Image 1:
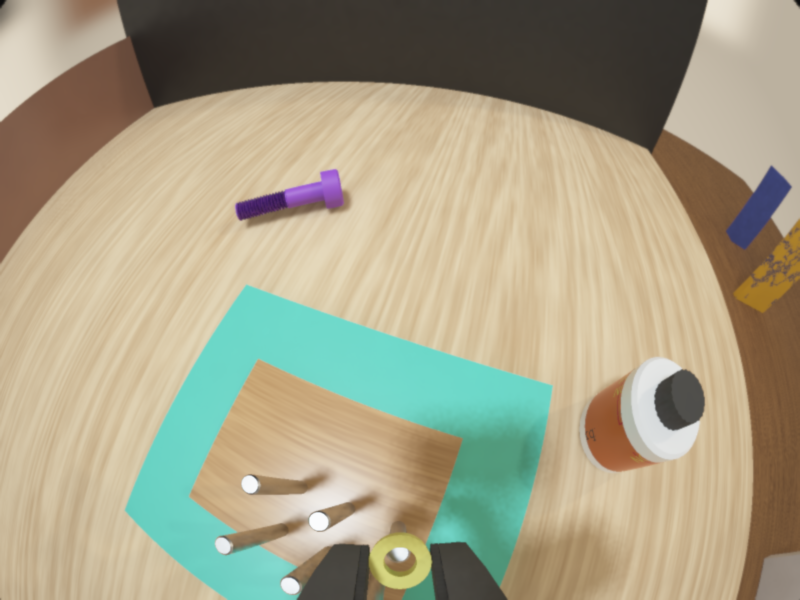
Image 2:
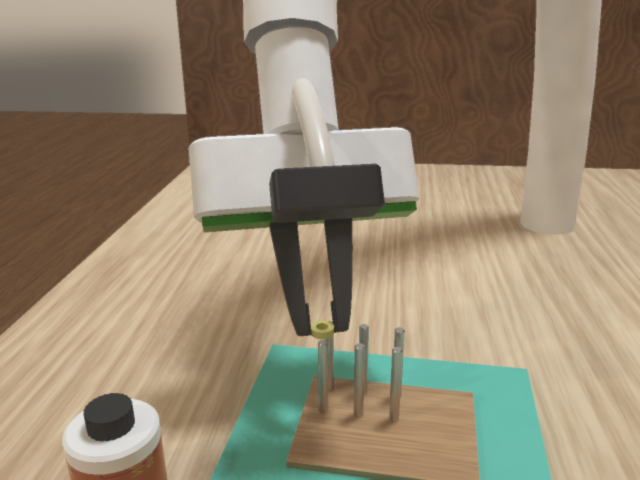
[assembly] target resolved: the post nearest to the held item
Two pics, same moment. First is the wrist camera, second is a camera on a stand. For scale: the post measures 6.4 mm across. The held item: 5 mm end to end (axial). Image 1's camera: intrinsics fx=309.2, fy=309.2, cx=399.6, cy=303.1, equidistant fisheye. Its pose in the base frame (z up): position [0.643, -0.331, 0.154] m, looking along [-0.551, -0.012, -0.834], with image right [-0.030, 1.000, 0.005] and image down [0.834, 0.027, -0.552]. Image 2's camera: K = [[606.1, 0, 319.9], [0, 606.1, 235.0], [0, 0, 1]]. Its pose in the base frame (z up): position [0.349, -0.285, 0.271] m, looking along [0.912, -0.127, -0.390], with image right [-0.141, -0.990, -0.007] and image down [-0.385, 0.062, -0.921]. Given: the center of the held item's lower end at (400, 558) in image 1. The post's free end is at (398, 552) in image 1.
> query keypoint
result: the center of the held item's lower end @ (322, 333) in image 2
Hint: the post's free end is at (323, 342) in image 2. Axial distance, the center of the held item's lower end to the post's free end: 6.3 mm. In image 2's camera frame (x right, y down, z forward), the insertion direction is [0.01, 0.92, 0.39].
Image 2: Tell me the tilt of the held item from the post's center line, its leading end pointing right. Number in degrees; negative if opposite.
-0.2
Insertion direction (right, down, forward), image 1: [0.00, 0.55, 0.83]
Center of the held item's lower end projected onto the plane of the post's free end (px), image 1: (399, 553)
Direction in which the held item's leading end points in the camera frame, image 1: [0.00, 0.55, 0.83]
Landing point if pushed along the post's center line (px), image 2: (322, 342)
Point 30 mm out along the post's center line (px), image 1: (398, 586)
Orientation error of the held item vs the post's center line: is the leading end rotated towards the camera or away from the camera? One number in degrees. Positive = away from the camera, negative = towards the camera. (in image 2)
+0.1
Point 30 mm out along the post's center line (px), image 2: (322, 298)
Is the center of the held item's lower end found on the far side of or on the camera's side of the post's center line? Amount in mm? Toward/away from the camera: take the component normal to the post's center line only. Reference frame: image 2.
0.1 mm to the camera's side
